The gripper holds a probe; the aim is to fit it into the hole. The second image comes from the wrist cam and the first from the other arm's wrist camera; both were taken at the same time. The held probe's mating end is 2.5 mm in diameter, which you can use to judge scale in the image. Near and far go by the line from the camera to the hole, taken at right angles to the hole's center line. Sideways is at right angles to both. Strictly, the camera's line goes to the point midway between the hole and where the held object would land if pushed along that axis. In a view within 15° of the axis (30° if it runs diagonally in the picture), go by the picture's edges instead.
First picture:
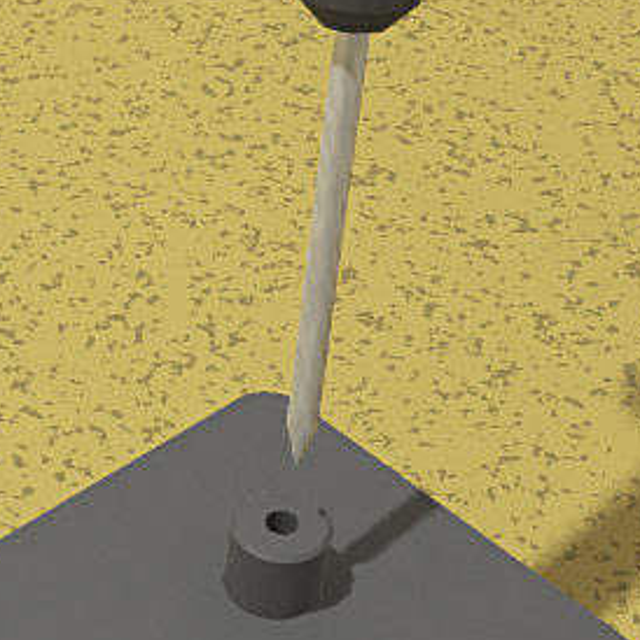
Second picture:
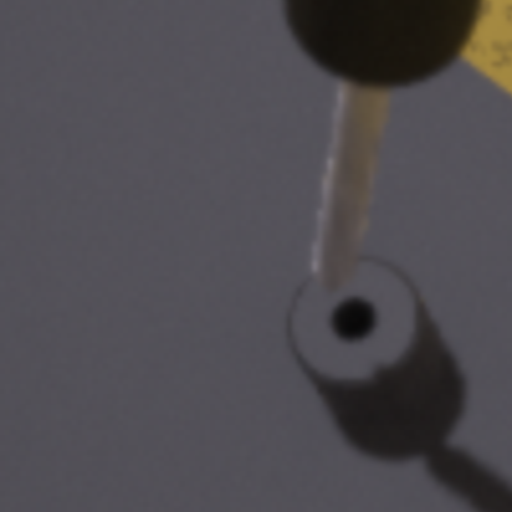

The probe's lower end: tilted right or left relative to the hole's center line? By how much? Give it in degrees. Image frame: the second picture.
13° left
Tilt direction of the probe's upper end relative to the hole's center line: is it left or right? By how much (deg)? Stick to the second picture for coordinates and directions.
13° right
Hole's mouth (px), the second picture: (353, 319)
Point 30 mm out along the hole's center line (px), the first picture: (324, 225)
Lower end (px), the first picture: (297, 465)
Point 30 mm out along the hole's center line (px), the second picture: (231, 115)
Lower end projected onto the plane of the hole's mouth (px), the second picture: (353, 328)
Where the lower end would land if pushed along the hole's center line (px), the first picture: (288, 523)
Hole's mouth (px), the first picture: (281, 522)
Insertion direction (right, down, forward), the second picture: [0.16, 0.36, 0.92]
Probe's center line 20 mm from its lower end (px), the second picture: (354, 151)
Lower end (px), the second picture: (330, 290)
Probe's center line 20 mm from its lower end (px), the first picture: (327, 227)
